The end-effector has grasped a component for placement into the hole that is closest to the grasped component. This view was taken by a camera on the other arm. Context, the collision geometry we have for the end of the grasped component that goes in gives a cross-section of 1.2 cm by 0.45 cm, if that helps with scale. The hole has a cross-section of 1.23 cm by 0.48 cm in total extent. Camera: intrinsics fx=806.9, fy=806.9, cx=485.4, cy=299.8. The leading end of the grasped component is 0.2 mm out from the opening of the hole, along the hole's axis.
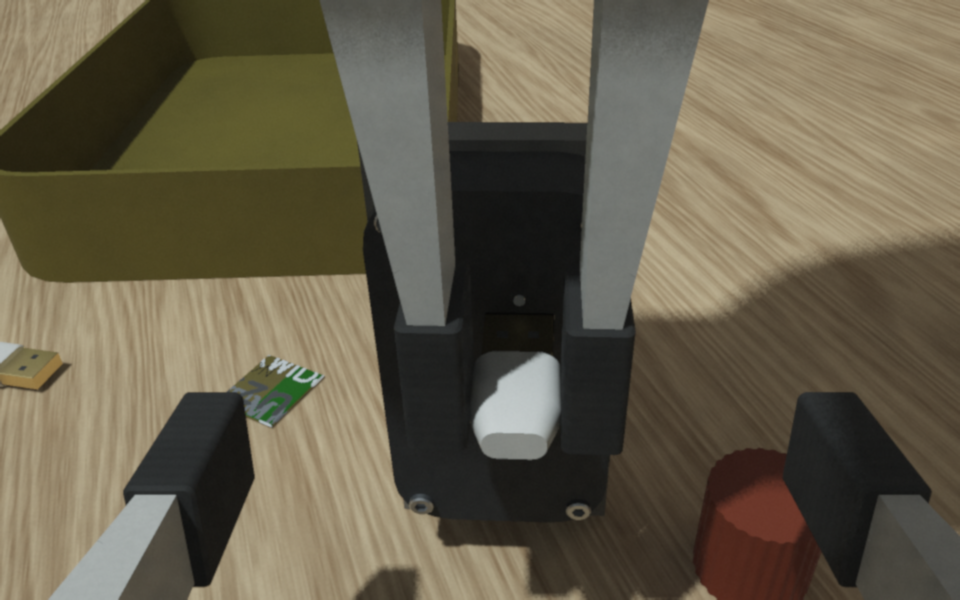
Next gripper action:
It's lined up and straight, so push it straight in.
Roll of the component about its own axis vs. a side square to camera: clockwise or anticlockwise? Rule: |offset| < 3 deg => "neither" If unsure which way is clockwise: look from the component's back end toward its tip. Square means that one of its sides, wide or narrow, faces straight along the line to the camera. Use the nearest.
neither
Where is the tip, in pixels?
(518, 324)
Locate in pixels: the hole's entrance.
(519, 323)
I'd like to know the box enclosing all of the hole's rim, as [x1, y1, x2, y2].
[484, 312, 554, 334]
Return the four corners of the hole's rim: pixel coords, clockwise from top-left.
(484, 312), (554, 313), (553, 334), (485, 333)
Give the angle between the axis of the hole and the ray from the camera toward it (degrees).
38 deg
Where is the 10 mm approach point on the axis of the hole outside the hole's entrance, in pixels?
(517, 360)
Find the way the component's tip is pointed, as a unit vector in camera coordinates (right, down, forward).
[0.06, -0.60, 0.80]
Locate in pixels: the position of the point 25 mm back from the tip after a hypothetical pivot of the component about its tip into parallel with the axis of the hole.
(514, 424)
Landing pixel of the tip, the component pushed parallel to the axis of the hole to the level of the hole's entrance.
(518, 323)
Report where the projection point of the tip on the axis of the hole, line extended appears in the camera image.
(519, 324)
